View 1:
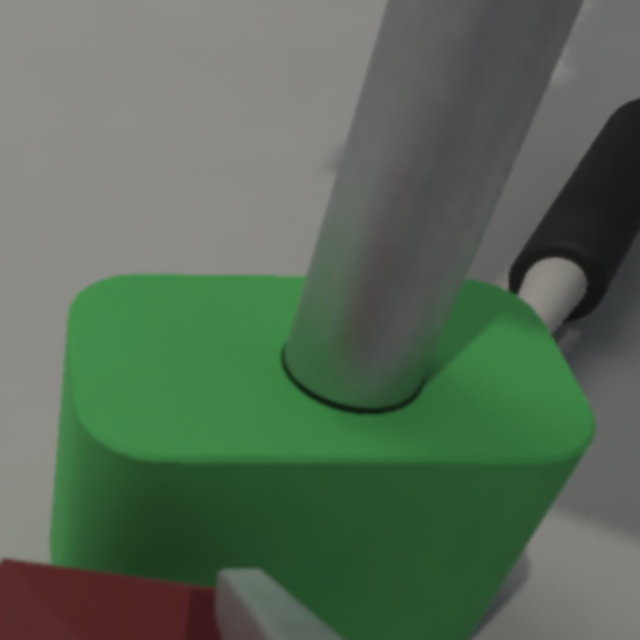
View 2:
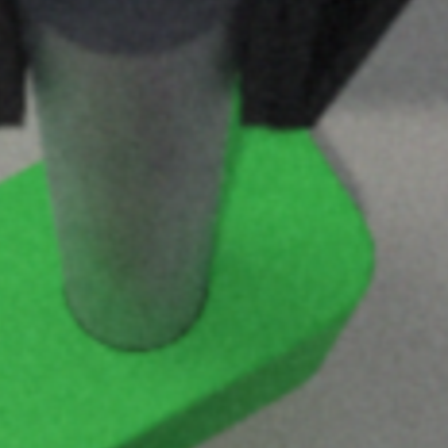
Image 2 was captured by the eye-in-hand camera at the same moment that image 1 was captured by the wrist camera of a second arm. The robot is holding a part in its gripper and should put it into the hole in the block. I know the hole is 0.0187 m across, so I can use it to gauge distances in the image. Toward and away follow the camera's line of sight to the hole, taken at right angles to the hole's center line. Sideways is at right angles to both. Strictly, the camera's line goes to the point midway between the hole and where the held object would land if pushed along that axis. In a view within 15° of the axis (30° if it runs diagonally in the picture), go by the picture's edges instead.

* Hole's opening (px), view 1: (352, 366)
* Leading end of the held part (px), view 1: (352, 363)
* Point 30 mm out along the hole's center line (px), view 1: (428, 153)
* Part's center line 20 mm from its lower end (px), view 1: (401, 226)
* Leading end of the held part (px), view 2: (135, 281)
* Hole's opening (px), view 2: (136, 280)
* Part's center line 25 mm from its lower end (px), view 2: (134, 215)
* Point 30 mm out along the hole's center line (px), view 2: (135, 211)
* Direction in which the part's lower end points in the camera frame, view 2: [0.00, 0.33, 0.95]
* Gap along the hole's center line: 0.6 mm
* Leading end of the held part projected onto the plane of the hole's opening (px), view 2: (135, 282)
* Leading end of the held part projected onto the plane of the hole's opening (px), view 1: (351, 367)
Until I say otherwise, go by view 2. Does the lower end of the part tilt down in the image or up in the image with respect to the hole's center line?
Down
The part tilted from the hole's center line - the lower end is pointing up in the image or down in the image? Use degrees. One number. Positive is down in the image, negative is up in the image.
+3
